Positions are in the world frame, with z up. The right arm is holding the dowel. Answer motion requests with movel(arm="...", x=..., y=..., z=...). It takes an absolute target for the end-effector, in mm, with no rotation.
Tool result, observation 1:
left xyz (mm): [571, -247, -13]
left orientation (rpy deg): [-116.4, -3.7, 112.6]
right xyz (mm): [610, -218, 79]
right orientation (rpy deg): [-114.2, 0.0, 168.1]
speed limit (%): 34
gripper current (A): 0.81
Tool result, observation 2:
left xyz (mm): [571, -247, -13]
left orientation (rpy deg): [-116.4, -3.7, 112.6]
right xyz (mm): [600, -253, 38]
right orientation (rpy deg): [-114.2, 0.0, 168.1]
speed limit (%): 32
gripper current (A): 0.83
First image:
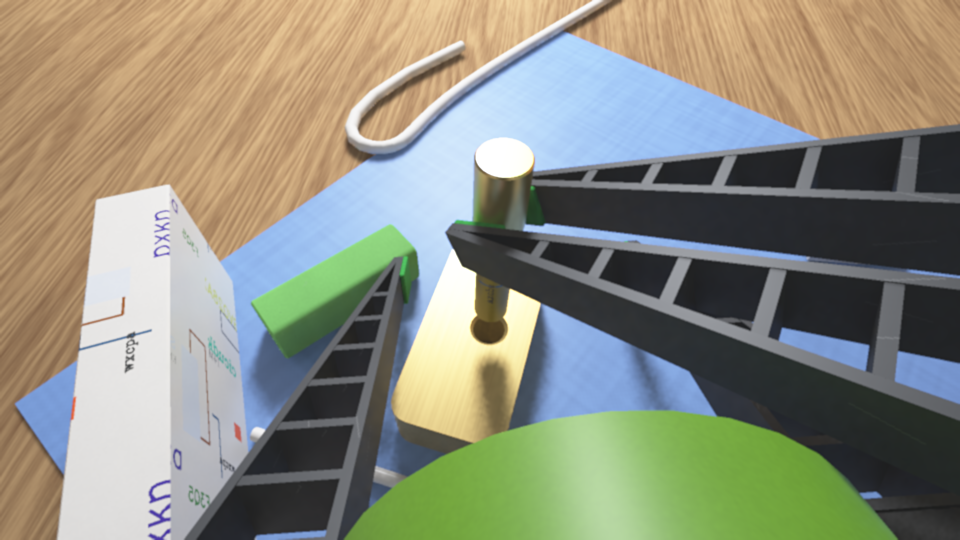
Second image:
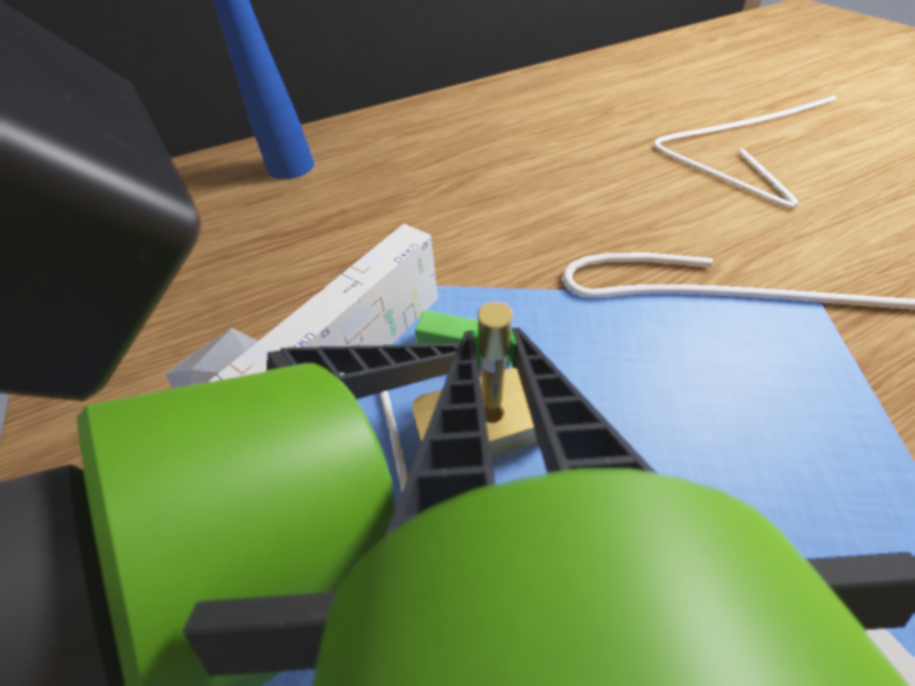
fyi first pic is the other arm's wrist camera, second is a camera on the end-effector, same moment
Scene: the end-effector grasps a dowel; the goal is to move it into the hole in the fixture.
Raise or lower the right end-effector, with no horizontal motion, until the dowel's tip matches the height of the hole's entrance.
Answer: movel(arm="right", x=600, y=-253, z=26)
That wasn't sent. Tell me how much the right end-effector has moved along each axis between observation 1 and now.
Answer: [-10, -35, -41]
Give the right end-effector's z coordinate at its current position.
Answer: 38 mm
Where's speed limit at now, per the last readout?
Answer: 32%
